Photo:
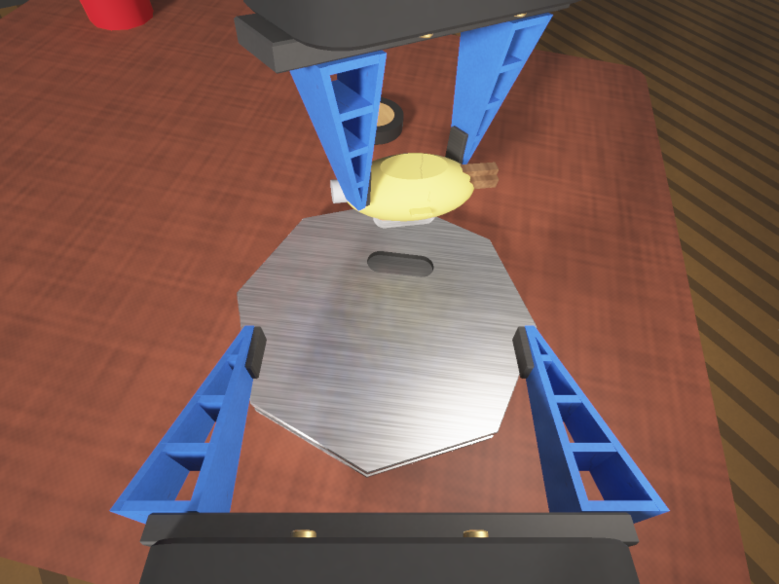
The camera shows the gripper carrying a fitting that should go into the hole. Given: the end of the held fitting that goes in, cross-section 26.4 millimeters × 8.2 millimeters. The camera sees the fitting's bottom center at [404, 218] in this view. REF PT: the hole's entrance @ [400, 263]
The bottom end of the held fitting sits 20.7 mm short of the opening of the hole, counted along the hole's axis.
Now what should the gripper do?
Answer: Tilt the fitting's top 3° left, pivoting on its bottom. Turn it 18° clockwise, as seen from its top. Move the fitting 8 mm to the near side. Then slide it straight in.
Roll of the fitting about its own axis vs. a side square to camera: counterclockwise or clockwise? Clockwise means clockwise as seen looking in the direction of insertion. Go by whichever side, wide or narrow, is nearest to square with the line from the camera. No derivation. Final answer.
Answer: counterclockwise
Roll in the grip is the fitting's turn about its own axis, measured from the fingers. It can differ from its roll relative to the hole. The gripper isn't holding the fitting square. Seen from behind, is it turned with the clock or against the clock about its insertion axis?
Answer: It's turned with the clock.
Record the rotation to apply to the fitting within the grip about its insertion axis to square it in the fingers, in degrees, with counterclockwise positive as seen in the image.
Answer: +24°
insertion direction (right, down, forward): [-0.06, 0.53, 0.85]
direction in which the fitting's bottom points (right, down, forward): [-0.10, 0.53, 0.84]
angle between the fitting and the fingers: 8°
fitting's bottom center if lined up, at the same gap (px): [404, 234]
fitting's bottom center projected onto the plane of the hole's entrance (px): [400, 249]
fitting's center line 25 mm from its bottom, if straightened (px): [410, 172]
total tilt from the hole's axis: 3°
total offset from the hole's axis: 8 mm
